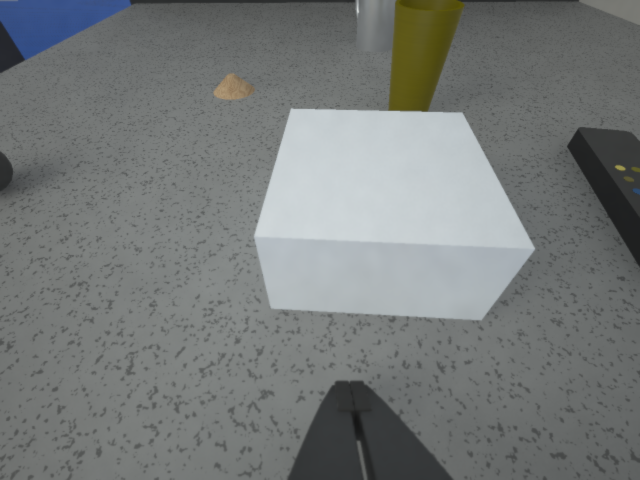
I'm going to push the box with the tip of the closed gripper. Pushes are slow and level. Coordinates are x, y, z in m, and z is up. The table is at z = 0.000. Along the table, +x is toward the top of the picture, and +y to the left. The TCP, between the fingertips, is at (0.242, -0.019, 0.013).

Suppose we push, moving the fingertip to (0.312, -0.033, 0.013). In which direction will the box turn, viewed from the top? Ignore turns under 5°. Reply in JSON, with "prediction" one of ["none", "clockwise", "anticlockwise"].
{"prediction": "none"}
